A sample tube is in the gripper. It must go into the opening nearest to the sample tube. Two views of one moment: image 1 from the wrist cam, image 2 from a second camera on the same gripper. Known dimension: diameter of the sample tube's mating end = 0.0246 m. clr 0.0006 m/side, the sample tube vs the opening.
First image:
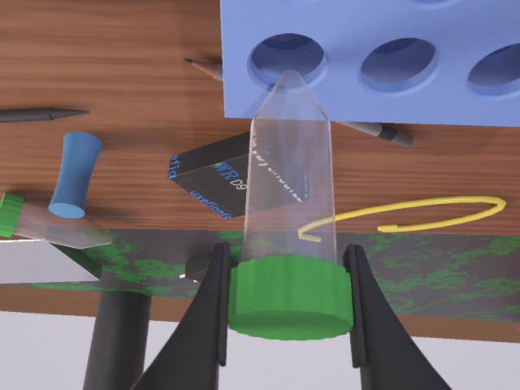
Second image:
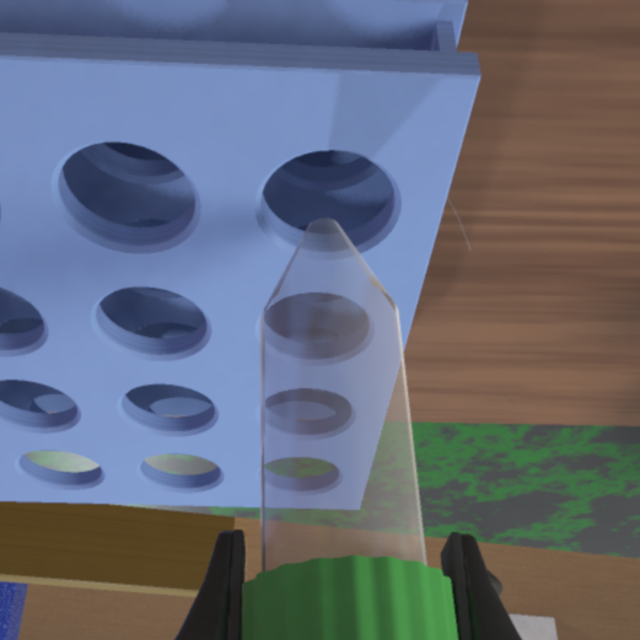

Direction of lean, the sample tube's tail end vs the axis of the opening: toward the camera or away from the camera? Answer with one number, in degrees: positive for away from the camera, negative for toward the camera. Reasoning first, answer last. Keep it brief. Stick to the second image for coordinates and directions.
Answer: Leading end at (323,229)
50 mm back along its center line: (337,465)
If it were straight, that would be at (326,462)
The difference has a component of 3.1 px away from the camera
At about 2.91 px/mm, that's 3.1 / 2.91 = 1.1 mm
Its tail end leans asin(1.1 / 50) = 1° that way, so its leading end points toward the camera
=> 1
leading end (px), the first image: (290,76)
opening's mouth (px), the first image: (287,66)
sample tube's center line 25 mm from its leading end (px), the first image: (290,136)
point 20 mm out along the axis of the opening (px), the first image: (289,111)
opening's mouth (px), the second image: (327,209)
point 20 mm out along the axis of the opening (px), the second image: (329,289)
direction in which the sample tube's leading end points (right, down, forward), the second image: [-0.03, -0.88, 0.47]
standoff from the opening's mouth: 5.1 mm
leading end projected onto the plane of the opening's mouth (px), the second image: (323,210)
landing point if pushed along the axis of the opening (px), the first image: (290,65)
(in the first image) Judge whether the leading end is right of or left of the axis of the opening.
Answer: right
